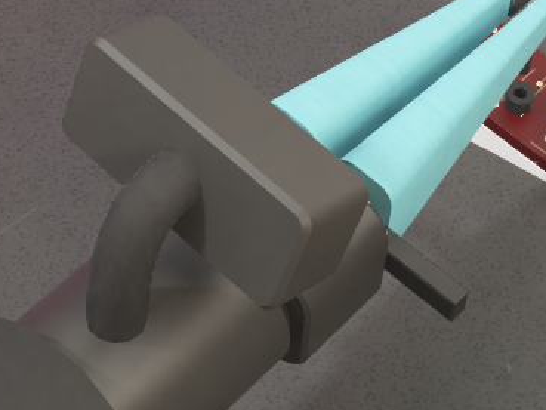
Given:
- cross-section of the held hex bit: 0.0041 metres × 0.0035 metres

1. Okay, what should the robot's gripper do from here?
Shift the held hex bit 1.0 mm right and 0.8 mm closer to the camera. Then slide it straight in.

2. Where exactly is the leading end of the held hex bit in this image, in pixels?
[522, 70]

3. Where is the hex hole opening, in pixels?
[520, 92]

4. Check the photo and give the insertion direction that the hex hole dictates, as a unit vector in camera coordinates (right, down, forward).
[-0.16, 0.61, 0.78]

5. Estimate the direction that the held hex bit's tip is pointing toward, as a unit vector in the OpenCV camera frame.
[-0.16, 0.61, 0.78]

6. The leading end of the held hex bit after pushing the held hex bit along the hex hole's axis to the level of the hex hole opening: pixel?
[518, 89]
